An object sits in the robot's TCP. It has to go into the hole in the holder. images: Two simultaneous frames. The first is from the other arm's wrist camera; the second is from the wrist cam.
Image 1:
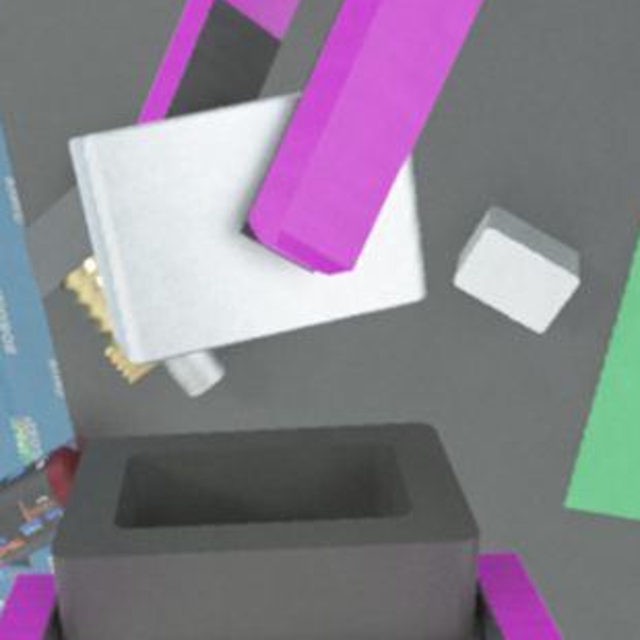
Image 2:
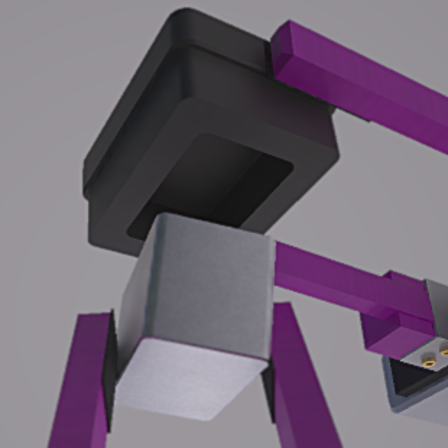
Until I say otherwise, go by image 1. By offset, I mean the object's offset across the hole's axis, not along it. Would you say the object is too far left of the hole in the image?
No

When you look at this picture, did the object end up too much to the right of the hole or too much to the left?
right

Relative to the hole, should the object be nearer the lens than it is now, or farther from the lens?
Nearer

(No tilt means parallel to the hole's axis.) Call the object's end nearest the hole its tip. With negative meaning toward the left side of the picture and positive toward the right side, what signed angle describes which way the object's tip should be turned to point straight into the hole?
-8°

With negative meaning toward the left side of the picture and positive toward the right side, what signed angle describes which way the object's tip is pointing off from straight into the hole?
+8°

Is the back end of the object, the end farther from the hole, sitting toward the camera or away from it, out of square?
Away from it

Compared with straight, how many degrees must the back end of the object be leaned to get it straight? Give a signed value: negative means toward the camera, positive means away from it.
-5°

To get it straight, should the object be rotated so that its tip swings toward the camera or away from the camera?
Away from the camera
